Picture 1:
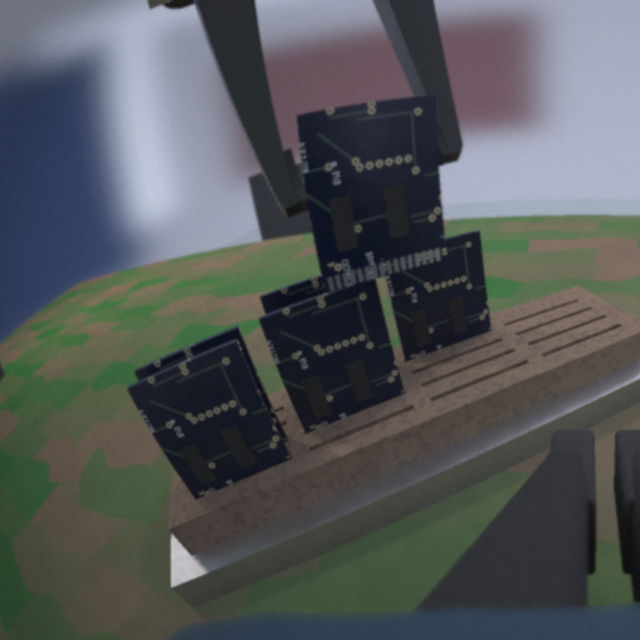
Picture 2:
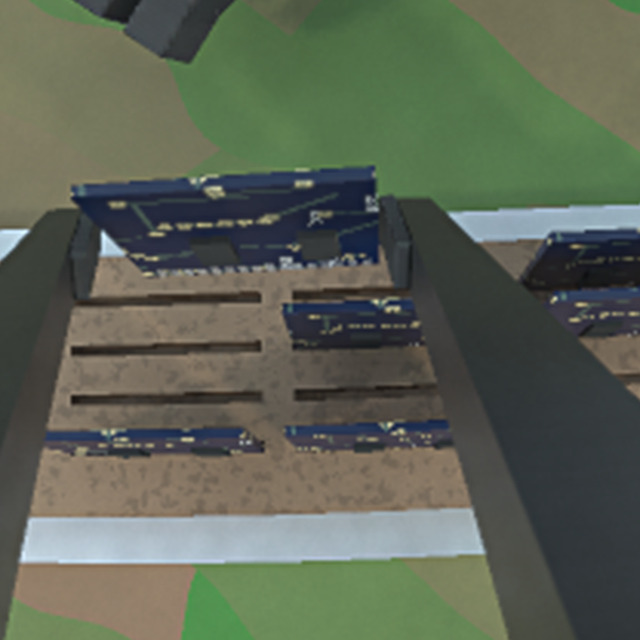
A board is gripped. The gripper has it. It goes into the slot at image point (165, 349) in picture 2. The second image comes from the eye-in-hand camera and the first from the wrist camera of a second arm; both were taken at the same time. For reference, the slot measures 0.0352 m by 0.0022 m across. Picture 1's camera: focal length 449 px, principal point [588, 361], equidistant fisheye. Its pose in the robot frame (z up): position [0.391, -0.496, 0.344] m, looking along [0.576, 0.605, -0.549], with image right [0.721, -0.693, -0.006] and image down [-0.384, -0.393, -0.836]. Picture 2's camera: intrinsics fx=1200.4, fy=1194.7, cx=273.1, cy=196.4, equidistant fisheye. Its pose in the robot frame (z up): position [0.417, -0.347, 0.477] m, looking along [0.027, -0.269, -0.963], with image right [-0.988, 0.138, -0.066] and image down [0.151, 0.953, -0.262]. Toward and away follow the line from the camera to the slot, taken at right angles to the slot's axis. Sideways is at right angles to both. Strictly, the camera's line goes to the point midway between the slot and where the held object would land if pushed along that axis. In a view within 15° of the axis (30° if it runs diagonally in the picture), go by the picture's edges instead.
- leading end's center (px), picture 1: [387, 274]
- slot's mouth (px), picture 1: [469, 366]
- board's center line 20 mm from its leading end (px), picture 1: [376, 201]
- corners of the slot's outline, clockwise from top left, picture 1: [419, 384], [513, 348], [516, 350], [422, 387]
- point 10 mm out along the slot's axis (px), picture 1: [464, 341]
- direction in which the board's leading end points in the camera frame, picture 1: [-0.02, 0.84, 0.54]
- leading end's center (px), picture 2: [262, 266]
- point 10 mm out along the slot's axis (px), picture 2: [156, 341]
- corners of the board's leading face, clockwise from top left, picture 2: [147, 267], [379, 254], [380, 264], [147, 277]
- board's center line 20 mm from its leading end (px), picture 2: [246, 234]
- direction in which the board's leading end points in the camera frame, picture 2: [0.10, 0.27, 0.96]
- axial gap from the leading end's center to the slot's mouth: 41 mm
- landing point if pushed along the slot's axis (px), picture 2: [279, 312]
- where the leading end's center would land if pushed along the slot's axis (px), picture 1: [417, 398]

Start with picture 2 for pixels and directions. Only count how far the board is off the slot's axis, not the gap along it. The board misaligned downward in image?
No

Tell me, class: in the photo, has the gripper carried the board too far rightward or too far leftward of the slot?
It has carried it too far rightward.

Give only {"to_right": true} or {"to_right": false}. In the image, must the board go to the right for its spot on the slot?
{"to_right": false}

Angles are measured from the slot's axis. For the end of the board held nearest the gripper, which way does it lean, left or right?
left
